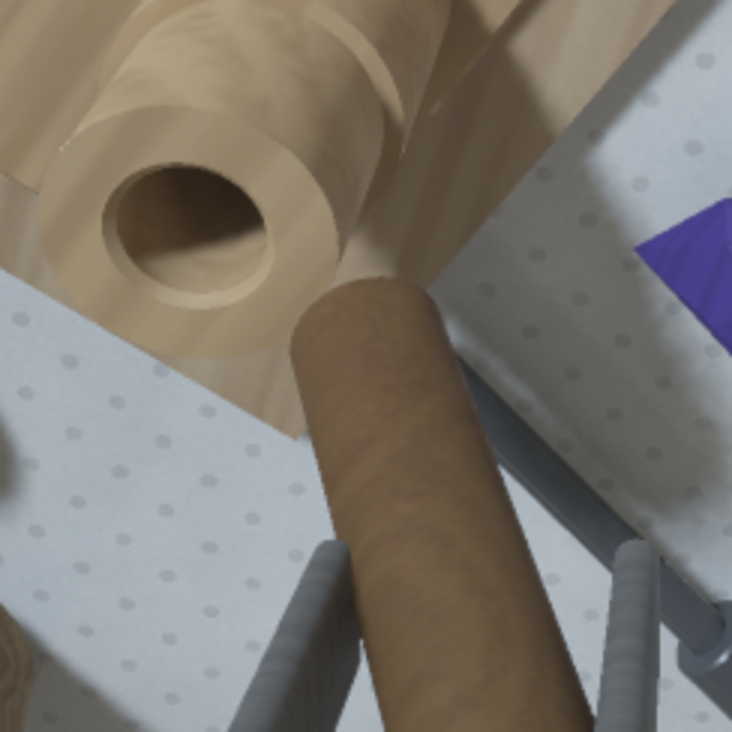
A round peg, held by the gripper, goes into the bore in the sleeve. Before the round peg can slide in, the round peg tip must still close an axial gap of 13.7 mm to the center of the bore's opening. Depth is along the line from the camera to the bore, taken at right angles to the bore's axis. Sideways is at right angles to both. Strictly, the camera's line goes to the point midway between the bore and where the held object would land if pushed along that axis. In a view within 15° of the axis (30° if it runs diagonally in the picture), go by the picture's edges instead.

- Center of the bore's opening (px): (188, 237)
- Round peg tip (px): (367, 339)
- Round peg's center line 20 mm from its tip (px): (422, 514)
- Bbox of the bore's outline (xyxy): [113, 172, 264, 299]
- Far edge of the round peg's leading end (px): (342, 399)
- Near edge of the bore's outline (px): (211, 178)
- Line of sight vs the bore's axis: 37 degrees
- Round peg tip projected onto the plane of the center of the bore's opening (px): (397, 245)

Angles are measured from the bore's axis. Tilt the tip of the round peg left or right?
Right
